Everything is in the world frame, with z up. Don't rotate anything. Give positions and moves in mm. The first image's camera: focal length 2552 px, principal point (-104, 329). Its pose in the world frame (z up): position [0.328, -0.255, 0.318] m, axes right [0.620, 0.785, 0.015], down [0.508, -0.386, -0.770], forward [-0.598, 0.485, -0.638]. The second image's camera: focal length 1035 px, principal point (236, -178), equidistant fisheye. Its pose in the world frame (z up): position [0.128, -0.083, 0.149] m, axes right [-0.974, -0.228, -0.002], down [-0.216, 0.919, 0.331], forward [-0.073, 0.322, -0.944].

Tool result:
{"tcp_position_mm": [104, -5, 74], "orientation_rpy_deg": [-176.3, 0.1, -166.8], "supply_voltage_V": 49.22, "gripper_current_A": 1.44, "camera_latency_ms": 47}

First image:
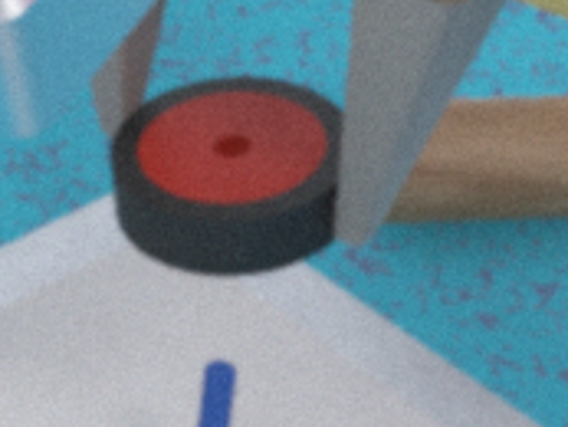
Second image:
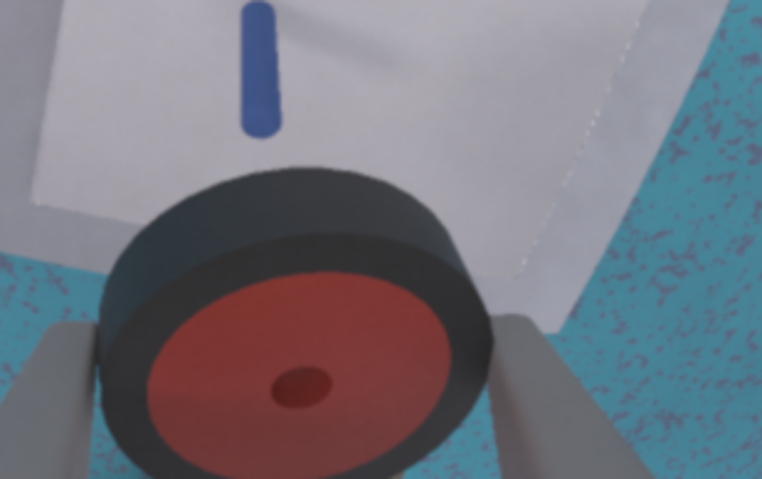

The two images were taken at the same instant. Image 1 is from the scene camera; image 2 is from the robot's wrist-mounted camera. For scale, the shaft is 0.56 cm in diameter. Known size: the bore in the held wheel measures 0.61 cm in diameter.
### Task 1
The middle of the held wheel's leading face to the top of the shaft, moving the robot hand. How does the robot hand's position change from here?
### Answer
[2, -1, -33]
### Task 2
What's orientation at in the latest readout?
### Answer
[-176.3, 0.1, -166.8]
